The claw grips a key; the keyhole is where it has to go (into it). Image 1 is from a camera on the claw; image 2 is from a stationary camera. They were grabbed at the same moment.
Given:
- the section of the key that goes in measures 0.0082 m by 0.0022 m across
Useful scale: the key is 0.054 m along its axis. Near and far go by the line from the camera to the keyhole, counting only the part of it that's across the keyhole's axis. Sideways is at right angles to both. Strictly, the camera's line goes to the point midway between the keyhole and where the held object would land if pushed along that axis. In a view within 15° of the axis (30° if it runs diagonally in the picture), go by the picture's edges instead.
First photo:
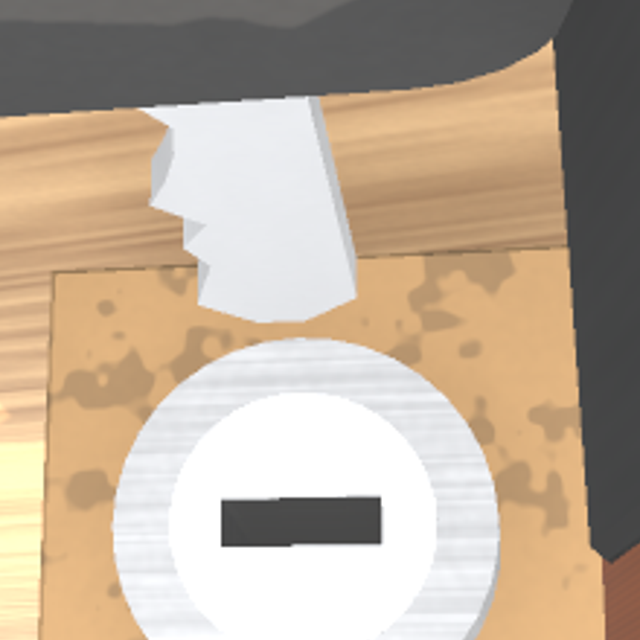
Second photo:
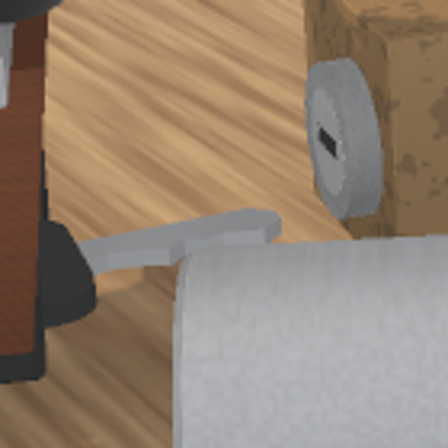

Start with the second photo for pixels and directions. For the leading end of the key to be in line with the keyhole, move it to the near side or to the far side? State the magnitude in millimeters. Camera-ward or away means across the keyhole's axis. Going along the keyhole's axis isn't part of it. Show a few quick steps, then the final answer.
The second photo: leading end at [278, 222], keyhole at [327, 141]
The first photo: leading end at [281, 301], keyhole at [301, 521]
Let g be the gap along the axis, d the offset away from the second photo's camera, and s the offset downward in the second photo
s ≈ 9.2 mm
In the second photo it looks 7.9 mm out along the axis: 0.97 g + 0.25 d = 7.9
In the first photo it looks 4.4 mm across the axis (right is positive): 1.0 d + 0.08 s = 4.4
Solving: g = 7.2 mm, d = 3.7 mm
Final answer: Near side, 3.7 mm

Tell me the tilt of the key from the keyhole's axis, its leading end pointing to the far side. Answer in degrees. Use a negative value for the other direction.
-1

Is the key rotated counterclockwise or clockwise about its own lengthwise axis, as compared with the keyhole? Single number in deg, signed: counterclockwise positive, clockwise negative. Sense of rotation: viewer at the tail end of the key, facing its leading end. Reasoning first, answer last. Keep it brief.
Across its leading end, its midline runs from [278, 214] to [279, 230]
Matched to the keyhole, that would run from [278, 214] to [279, 230]
So it's rolled about 0°
Final answer: 0

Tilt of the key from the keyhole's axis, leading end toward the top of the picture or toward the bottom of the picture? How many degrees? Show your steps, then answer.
Leading end at [278, 222]
30 mm back along its center line: [51, 268]
If it were straight, that would be at [51, 263]
The difference has a component of 5.7 px toward the bottom of the picture
At about 8.01 px/mm, that's 5.7 / 8.01 = 0.7 mm
Its tail end leans asin(0.7 / 30) = 1° that way, so its leading end points toward the top of the picture
Final answer: Up, 1°

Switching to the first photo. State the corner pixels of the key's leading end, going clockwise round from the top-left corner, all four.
[257, 281], [304, 279], [305, 320], [257, 322]

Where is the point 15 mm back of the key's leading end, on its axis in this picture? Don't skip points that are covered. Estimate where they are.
[239, 182]

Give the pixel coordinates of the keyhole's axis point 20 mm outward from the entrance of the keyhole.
[248, 422]

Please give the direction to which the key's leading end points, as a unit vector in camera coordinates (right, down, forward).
[0.23, 0.40, 0.89]

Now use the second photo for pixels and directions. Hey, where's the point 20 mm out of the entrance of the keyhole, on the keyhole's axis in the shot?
[178, 166]

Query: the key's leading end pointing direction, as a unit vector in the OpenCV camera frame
[0.94, -0.14, 0.32]

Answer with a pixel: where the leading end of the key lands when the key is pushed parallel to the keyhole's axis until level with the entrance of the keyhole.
[331, 212]

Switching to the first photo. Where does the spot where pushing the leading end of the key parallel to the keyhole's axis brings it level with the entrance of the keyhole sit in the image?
[297, 343]
